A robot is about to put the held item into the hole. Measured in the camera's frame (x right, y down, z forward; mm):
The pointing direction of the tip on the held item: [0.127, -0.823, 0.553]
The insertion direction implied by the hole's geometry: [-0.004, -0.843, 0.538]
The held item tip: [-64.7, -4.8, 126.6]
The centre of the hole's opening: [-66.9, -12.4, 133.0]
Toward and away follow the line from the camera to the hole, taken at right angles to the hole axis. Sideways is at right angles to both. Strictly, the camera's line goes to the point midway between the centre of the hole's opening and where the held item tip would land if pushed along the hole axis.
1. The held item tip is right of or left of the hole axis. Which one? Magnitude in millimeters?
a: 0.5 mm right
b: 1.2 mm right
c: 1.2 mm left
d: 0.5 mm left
b
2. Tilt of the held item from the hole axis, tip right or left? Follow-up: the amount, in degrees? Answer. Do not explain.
7 deg right
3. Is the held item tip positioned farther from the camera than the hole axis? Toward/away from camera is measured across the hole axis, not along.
no
